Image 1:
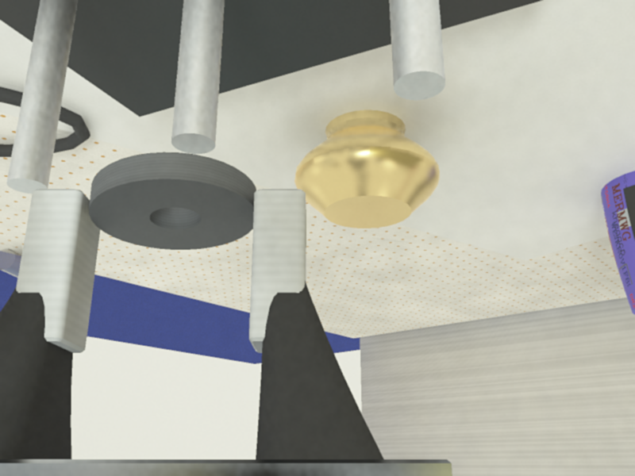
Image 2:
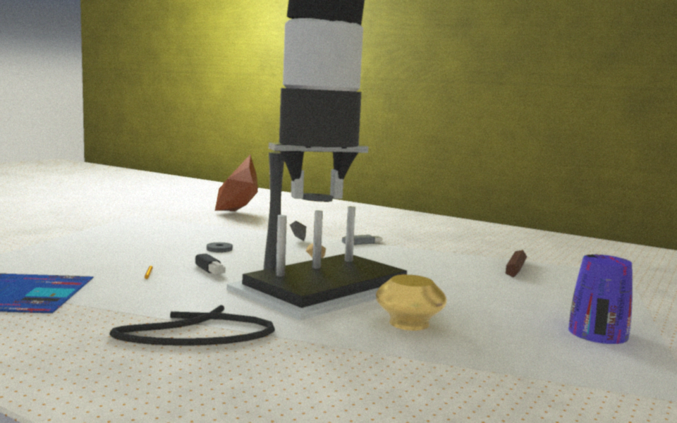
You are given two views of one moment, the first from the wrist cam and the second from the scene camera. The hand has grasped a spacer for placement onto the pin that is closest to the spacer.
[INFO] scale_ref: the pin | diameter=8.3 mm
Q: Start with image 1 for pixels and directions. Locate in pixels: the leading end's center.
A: [176, 193]

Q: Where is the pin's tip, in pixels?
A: [193, 143]

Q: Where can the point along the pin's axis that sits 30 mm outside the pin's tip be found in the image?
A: [181, 295]

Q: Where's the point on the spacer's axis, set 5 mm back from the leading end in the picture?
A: [175, 217]

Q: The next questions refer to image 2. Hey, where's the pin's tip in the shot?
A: [318, 210]

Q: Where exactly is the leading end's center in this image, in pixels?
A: [316, 200]

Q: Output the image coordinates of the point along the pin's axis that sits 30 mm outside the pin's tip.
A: [320, 179]

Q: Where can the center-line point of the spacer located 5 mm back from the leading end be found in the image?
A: [317, 195]

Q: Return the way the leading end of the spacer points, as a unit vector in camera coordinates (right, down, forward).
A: [-0.08, 0.99, 0.11]

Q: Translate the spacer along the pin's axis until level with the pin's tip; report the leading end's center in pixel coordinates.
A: [316, 211]

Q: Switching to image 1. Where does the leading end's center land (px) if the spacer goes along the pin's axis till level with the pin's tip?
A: [180, 144]

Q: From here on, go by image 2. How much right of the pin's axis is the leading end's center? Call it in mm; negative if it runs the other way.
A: -2

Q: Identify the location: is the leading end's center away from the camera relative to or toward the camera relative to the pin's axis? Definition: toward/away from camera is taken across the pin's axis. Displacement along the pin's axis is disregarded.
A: toward

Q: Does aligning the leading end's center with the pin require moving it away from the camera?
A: yes

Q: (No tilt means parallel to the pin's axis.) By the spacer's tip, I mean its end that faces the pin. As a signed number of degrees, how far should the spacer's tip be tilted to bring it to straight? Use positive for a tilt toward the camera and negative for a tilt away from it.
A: -4°

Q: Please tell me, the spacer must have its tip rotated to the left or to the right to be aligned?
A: To the right.

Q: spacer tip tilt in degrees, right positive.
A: -2

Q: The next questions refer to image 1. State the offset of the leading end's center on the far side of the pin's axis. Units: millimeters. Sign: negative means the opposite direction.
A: 1

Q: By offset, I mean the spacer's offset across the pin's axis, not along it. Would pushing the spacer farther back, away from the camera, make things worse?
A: Yes
